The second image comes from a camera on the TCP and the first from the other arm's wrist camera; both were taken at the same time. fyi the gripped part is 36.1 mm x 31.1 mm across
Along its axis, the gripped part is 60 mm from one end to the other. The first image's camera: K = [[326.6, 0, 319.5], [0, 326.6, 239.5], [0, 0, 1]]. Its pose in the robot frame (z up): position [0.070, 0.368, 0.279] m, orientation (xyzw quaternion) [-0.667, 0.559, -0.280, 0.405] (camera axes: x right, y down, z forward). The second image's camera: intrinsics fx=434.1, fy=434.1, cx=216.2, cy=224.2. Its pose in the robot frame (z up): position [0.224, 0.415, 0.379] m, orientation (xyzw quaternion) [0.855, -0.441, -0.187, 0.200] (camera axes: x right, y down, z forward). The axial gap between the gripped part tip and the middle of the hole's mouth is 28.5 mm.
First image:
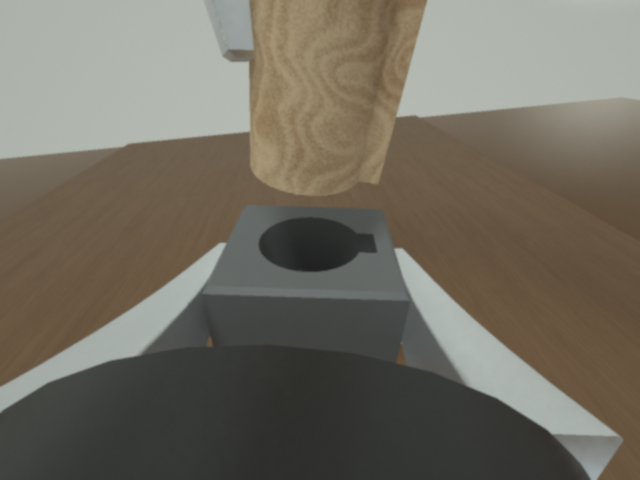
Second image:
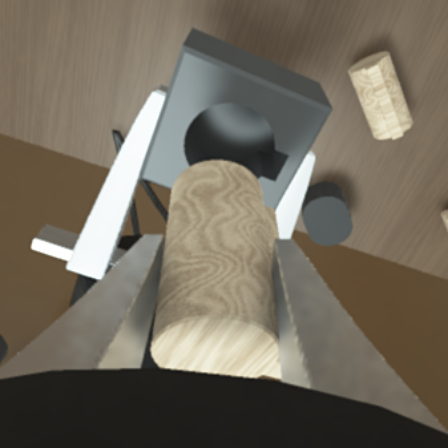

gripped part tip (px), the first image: (306, 168)
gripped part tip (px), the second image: (216, 197)
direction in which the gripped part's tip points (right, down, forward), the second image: [0.00, -0.68, 0.74]
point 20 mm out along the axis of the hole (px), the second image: (227, 171)
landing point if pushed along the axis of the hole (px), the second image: (220, 161)
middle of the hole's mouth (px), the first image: (310, 241)
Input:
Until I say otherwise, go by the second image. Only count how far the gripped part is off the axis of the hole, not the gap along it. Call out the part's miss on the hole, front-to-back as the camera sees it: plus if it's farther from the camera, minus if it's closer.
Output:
+5.8 mm
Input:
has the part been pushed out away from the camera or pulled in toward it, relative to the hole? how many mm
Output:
pushed out away from the camera, 5.8 mm
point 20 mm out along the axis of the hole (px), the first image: (310, 187)
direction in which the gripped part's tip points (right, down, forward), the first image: [-0.12, 0.77, 0.63]
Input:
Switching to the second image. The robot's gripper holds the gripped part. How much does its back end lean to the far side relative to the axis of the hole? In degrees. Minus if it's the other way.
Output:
+8.8
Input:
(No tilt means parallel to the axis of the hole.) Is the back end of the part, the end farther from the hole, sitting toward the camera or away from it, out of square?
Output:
Away from it
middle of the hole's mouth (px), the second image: (229, 148)
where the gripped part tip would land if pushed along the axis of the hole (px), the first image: (306, 251)
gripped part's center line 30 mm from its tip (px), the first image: (318, 48)
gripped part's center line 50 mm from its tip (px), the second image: (216, 320)
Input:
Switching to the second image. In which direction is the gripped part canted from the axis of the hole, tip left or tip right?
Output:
left
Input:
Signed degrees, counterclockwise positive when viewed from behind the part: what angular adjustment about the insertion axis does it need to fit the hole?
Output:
+3.3
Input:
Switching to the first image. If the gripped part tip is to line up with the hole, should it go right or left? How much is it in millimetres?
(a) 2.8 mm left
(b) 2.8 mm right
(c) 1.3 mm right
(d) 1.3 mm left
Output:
c
